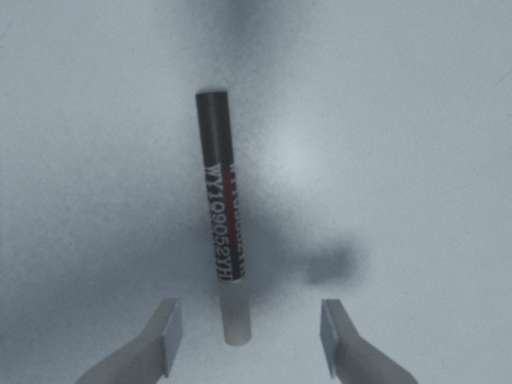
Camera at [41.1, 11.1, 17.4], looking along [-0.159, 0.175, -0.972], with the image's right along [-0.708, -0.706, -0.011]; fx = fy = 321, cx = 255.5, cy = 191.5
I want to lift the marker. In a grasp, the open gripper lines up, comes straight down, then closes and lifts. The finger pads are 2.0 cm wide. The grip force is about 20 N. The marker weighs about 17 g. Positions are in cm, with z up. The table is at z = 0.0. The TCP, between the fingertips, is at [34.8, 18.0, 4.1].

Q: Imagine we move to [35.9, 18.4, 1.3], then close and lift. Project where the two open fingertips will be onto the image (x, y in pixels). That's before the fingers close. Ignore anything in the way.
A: [174, 277] and [291, 278]

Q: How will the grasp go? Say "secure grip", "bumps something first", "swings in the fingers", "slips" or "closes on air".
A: slips

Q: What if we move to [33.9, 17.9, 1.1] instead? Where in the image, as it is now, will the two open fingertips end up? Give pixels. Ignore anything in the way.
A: [207, 294] and [322, 294]

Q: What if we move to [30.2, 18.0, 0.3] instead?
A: [254, 326] and [361, 326]

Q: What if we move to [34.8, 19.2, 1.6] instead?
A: [177, 302] and [294, 303]

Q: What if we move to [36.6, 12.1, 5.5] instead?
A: [240, 215] and [409, 216]
